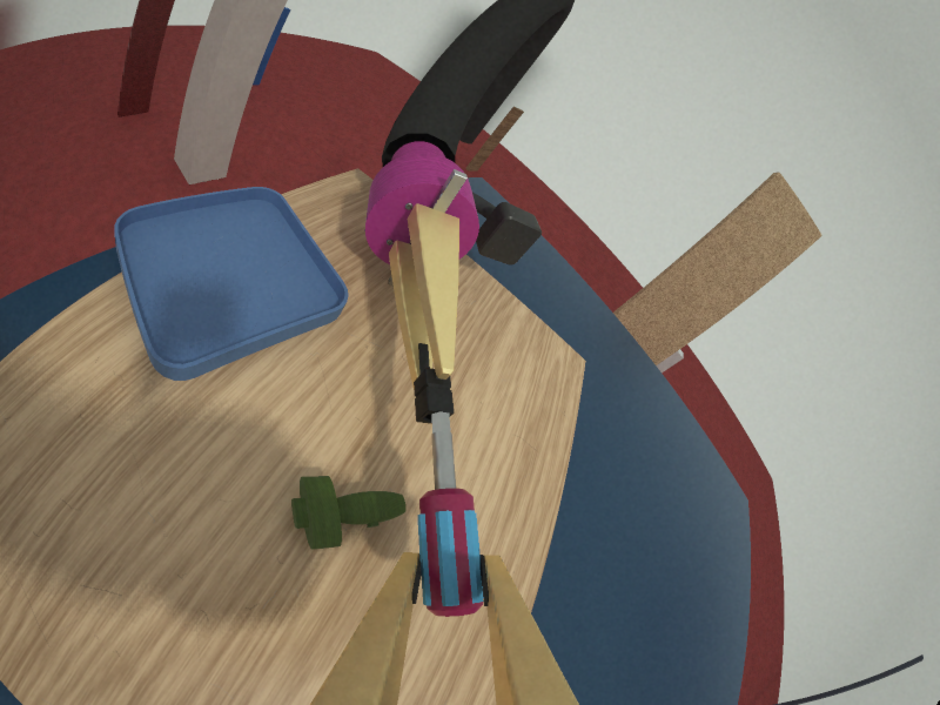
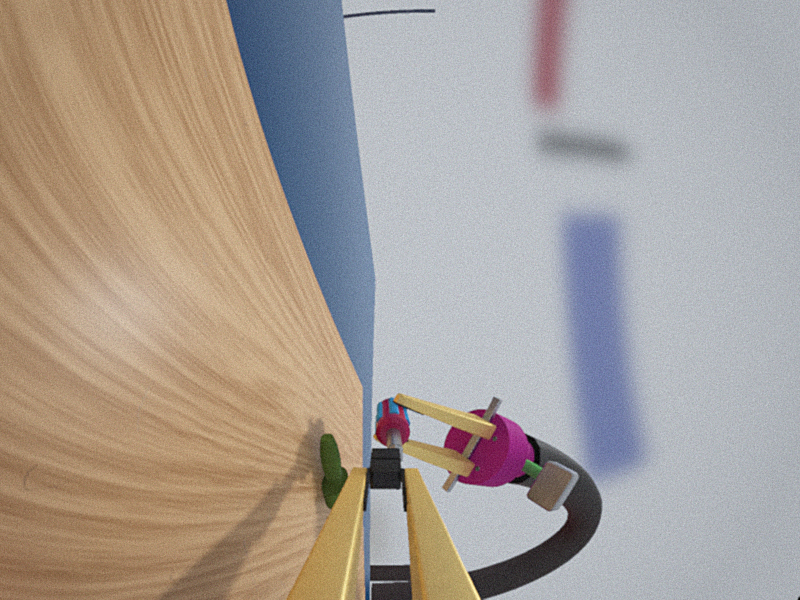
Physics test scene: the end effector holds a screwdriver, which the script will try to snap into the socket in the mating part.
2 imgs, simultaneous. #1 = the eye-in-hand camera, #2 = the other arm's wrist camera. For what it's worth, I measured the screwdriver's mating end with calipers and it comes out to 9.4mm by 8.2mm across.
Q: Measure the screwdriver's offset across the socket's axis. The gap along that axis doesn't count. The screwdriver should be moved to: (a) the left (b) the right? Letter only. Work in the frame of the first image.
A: a
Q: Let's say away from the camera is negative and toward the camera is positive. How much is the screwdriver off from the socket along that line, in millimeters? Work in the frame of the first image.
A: +4.9 mm
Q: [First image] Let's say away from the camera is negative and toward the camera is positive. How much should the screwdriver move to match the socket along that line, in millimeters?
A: -4.9 mm
